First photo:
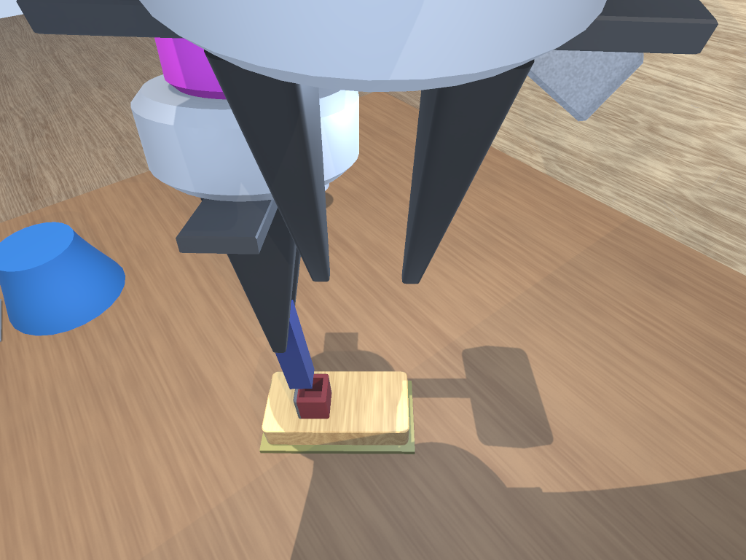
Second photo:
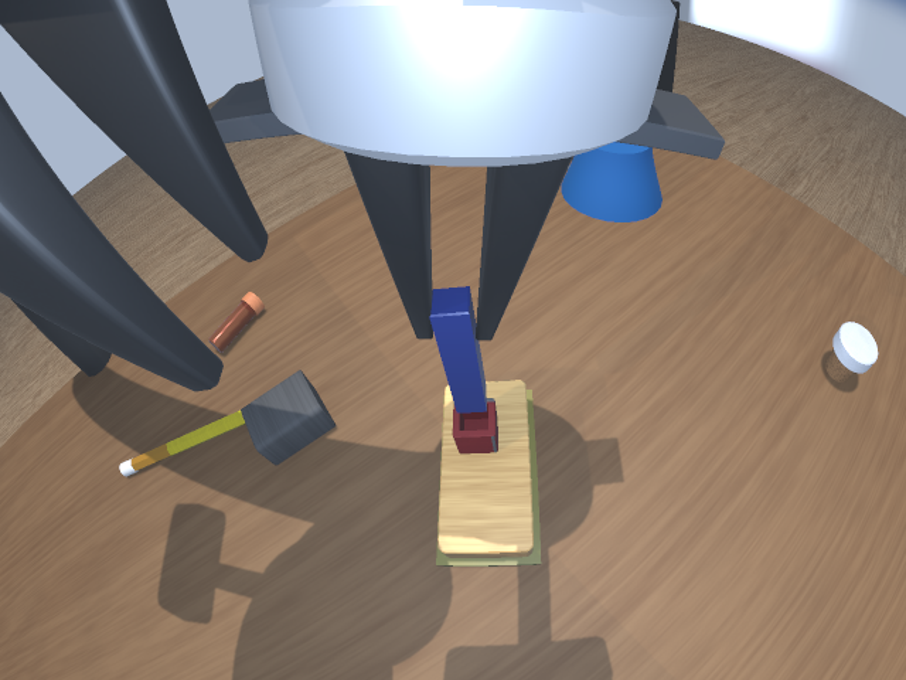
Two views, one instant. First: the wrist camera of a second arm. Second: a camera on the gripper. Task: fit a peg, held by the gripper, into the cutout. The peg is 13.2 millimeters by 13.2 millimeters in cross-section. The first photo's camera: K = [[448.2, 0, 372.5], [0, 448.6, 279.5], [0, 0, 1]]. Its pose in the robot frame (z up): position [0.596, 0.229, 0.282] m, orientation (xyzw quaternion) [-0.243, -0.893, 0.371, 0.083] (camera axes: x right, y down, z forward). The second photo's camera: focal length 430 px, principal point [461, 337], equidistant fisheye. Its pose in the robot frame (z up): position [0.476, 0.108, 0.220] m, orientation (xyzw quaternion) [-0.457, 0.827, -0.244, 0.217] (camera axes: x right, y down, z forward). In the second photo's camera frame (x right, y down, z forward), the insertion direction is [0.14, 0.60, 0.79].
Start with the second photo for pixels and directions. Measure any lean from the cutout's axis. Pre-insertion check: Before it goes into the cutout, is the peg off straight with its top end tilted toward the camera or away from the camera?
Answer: Its top end is tilted 3° away from the camera.
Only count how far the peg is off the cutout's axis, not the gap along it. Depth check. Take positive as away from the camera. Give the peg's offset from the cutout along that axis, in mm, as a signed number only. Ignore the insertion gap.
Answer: +4.0
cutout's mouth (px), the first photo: [311, 387]
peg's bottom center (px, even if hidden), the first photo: [302, 379]
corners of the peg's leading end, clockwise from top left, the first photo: [293, 371], [313, 370], [311, 388], [291, 388]
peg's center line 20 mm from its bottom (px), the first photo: [295, 360]
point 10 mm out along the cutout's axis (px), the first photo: [309, 378]
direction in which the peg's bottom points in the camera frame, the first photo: [0.08, 0.70, 0.71]
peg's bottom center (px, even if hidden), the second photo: [472, 400]
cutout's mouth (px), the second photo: [473, 417]
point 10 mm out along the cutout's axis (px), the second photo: [471, 407]
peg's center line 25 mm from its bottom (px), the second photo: [464, 368]
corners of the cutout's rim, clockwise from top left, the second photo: [459, 404], [488, 403], [488, 429], [459, 430]
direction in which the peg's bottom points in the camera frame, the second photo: [0.14, 0.64, 0.76]
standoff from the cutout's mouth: 8.7 mm
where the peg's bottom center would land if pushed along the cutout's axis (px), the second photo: [474, 409]
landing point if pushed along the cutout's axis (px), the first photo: [304, 387]
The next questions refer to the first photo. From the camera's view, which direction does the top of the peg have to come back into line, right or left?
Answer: Right
